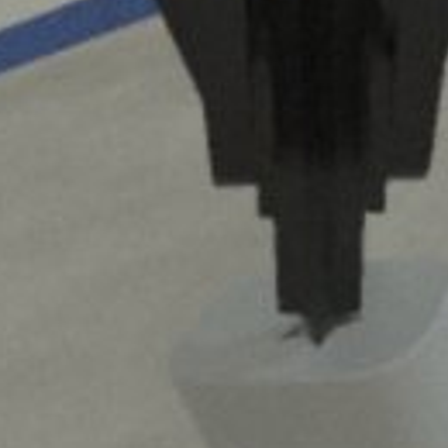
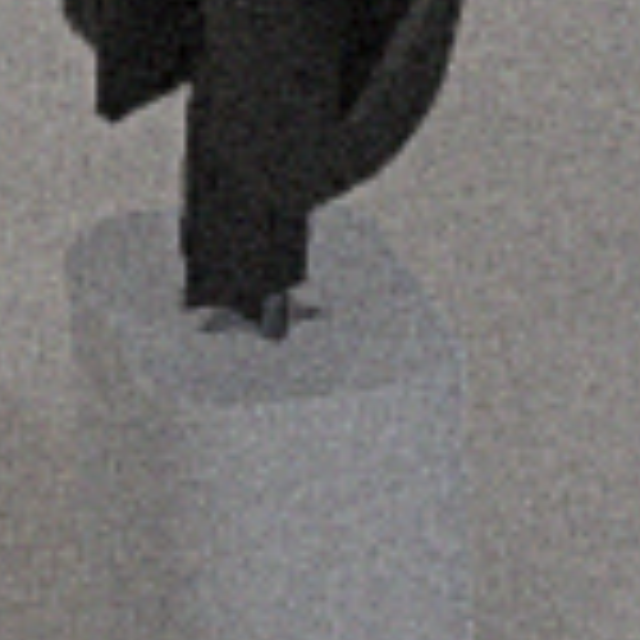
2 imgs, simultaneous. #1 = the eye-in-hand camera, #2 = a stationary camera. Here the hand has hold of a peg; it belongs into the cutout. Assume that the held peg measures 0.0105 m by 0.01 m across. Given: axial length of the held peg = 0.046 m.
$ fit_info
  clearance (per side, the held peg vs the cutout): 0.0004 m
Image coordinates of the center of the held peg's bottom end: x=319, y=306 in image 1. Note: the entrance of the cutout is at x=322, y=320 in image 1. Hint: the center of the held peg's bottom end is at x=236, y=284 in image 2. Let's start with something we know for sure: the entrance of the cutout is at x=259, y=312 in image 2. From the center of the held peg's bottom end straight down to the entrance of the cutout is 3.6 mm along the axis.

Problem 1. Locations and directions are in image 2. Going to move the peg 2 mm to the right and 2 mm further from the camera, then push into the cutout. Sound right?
Not yet. Tilt the peg's tail end 5° to the left and 20° further from the camera, pivoting on its tip. Turn it 6° clockwise, as seen from its tail end. Then make that move, and slide it straight in.

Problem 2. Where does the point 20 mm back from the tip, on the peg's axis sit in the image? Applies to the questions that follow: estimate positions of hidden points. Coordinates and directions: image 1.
x=318, y=157

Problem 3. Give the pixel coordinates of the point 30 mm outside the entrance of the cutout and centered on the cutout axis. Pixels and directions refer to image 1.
x=234, y=93

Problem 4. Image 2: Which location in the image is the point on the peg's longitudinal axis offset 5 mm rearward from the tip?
x=239, y=240

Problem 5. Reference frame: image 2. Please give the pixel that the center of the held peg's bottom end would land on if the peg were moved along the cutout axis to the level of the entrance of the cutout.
x=238, y=325

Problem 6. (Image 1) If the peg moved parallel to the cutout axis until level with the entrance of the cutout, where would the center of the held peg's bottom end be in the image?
x=328, y=329
